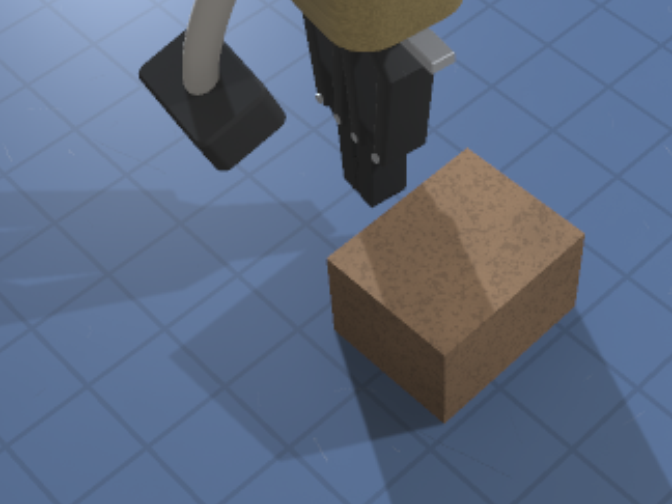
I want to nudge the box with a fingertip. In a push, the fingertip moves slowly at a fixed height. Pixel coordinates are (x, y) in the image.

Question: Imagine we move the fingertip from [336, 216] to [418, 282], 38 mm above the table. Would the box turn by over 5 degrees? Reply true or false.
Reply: true
